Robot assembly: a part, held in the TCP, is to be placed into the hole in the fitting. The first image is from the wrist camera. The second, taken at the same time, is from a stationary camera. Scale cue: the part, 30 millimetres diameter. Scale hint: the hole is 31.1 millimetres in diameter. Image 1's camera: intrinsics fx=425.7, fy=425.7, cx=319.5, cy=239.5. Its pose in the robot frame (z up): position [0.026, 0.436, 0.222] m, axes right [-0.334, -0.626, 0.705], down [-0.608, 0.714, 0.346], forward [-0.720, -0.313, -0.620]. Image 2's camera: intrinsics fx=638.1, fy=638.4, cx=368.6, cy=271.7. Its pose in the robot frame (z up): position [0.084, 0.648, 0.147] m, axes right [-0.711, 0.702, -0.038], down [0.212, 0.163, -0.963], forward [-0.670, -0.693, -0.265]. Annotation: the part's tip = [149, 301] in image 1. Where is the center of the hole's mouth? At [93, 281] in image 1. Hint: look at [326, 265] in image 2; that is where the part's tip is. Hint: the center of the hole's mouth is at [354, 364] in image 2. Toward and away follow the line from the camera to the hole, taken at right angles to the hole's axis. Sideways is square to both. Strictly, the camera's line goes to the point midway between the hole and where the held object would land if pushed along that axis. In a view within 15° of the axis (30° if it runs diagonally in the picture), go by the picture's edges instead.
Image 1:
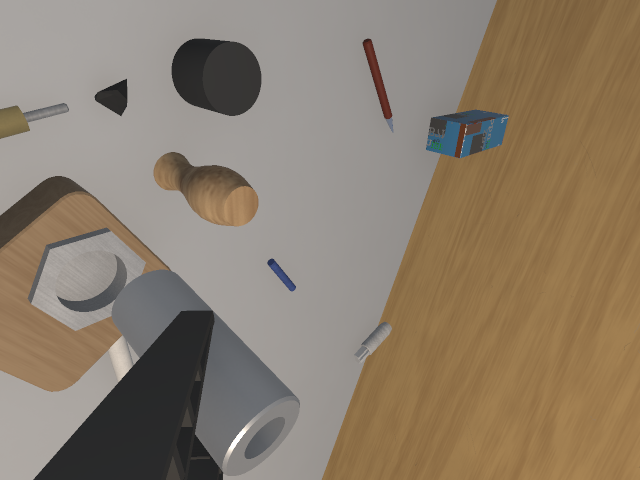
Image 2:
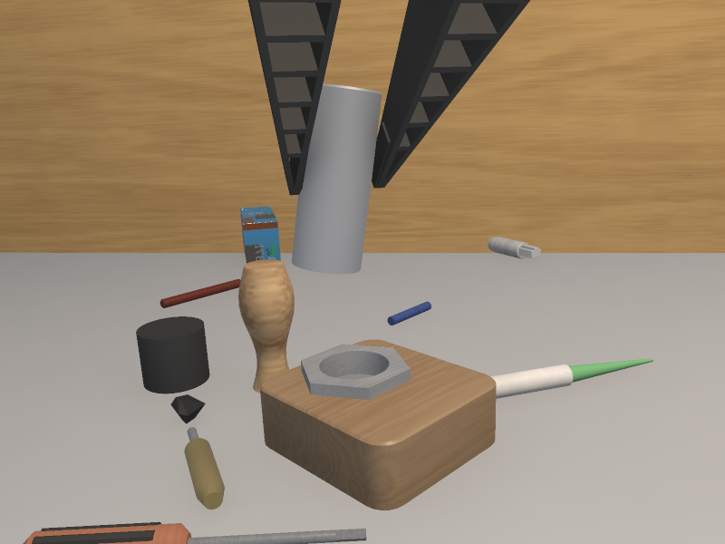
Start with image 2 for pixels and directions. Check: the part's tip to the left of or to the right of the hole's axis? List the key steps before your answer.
Tip at [326, 265], hole at [354, 364]
Gap along the axis ≈ 44.3 mm
Pushed straight in, it lands at [331, 360]
Its miss has a component of 22.1 px to the left
Scale that way ≈ 2.24 px/mm
Offset = 22.1 / 2.24 = 9.9 mm
Answer: left
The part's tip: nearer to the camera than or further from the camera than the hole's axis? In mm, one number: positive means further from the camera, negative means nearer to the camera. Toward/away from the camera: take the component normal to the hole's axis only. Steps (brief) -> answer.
Image 2: tip at [326, 265], hole at [354, 364]
Image 1: tip at [149, 301], hole at [93, 281]
Let g be the gap along the axis, d the offset away from image 2's camera, and s the offset to the right in image 2
s ≈ -9.9 mm
In image 2 it looks 42.9 mm out along the axis: 0.92 g + 0.4 d + 0.01 s = 42.9
In image 1 it looks 10.3 mm across the axis (right is positive): 0.84 d - 0.54 s = 10.3
Solving: g = 44.2 mm, d = 5.9 mm
Answer: 5.9
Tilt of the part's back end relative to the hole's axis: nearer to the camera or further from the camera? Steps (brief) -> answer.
If it were straight, the part would be seen about 75° from end-on
It's seen about 77° from end-on
Its back end leans 77 - 75 = 2° further from the camera, so its tip points nearer to the camera
Answer: further
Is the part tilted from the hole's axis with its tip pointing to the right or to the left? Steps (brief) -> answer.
Tip at [326, 265]
50 mm back along its center line: [339, 148]
If it were straight, that would be at [319, 147]
The difference has a component of 19.4 px to the right
At about 2.42 px/mm, that's 19.4 / 2.42 = 8.0 mm
Its back end leans asin(8.0 / 50) = 9° that way, so its tip points to the left
Answer: left
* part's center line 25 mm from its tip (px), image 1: [182, 339]
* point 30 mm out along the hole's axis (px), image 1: [119, 310]
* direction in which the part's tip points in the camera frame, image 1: [-0.69, -0.49, 0.53]
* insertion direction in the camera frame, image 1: [-0.70, -0.35, 0.62]
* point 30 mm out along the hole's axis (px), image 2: [351, 299]
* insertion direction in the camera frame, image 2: [0.04, 0.96, 0.27]
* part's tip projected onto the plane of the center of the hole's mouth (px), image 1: [106, 260]
